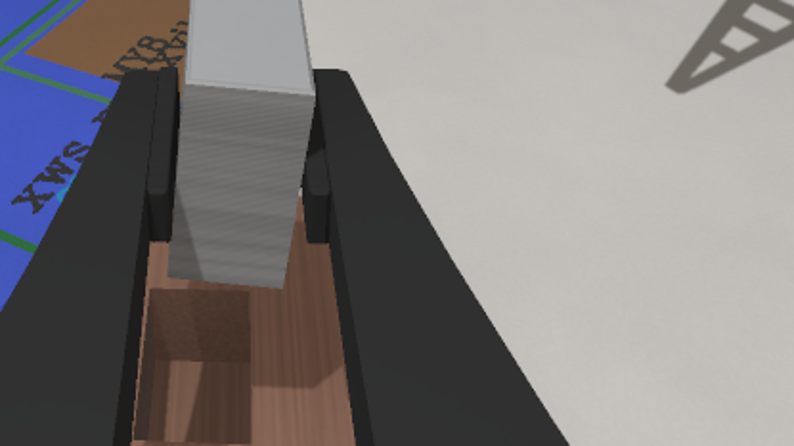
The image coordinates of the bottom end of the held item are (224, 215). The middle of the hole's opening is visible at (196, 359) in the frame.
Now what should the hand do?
Tilt the held item's top 7° to the left, pivoting on its lower end. Shift the held item 4.6 mm to the left. Then guide it straight in.

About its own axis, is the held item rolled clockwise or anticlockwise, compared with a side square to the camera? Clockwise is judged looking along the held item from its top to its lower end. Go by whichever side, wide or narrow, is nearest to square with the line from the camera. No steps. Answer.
Anticlockwise
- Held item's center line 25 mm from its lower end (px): (244, 54)
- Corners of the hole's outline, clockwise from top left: (149, 288), (249, 290), (251, 444), (132, 440)
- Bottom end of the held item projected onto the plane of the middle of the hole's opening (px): (228, 356)
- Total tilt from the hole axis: 7°
